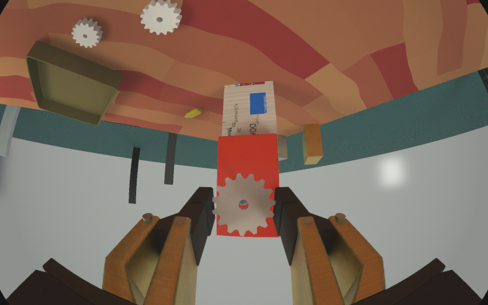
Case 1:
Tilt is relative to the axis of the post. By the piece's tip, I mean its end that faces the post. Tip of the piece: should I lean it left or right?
Right.
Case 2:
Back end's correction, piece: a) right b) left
b
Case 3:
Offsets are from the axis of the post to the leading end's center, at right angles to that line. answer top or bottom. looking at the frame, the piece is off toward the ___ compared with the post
bottom
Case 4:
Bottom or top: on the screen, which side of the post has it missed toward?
bottom
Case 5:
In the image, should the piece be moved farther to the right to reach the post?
No
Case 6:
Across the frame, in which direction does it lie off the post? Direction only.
right
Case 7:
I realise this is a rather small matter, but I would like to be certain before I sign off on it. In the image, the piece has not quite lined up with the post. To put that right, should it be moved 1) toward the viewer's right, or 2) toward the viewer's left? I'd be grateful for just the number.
2
